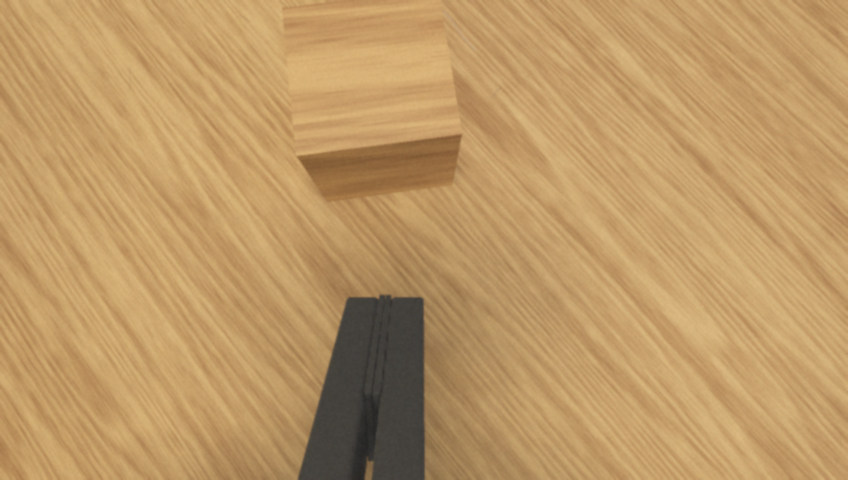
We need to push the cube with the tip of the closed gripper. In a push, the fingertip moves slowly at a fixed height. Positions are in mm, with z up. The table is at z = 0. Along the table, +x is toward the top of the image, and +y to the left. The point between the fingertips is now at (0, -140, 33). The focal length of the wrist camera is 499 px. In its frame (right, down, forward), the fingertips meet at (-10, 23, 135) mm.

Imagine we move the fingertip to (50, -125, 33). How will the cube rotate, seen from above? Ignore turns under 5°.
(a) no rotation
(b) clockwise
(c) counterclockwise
b
